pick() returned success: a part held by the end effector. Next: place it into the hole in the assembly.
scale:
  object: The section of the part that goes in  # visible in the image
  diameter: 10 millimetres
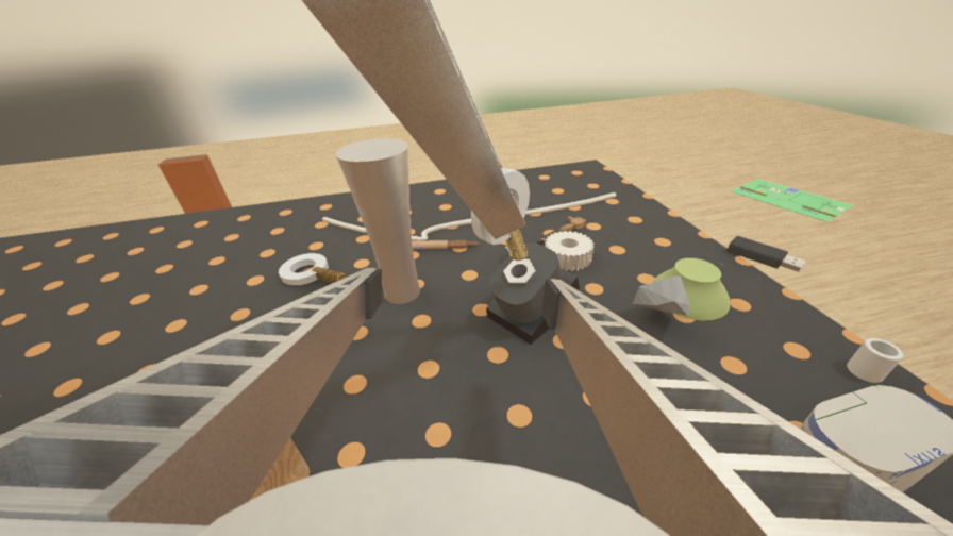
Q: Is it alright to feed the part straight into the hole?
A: No. Tilt the part's back end 3 degrees away from the camera, pivoting on its tip. Shift the part 3.7 mm left and 1.7 mm away from the camera. Then guide it straight in.
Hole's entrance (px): (519, 270)
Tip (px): (519, 254)
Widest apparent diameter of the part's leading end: 17 px
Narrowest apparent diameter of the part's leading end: 13 px
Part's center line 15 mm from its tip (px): (513, 238)
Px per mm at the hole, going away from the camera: 1.3
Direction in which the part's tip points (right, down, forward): [0.31, 0.55, 0.78]
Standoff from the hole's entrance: 15.9 mm
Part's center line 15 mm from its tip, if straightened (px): (513, 237)
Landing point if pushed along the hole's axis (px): (525, 270)
